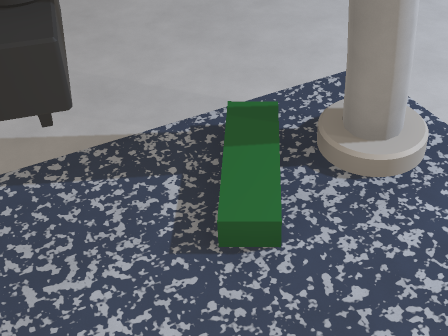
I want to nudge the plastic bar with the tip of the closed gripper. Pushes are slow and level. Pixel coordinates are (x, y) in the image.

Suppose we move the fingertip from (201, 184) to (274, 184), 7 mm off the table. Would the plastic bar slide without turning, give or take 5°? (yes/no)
no
